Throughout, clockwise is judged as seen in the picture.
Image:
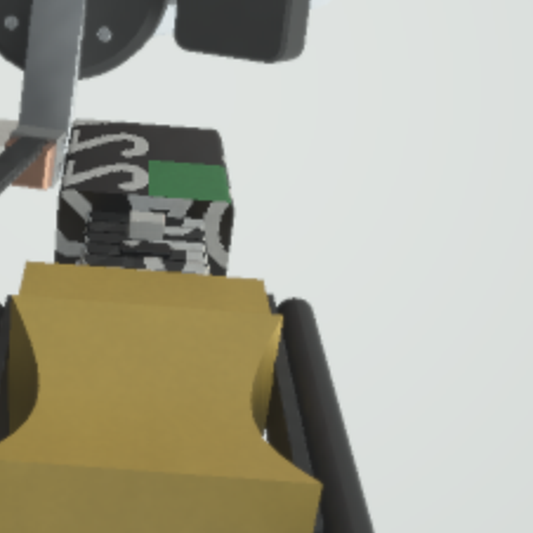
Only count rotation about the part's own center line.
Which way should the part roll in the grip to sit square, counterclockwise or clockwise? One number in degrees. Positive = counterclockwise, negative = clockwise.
5.4
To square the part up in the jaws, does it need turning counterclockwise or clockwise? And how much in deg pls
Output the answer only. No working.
counterclockwise, 5.4°
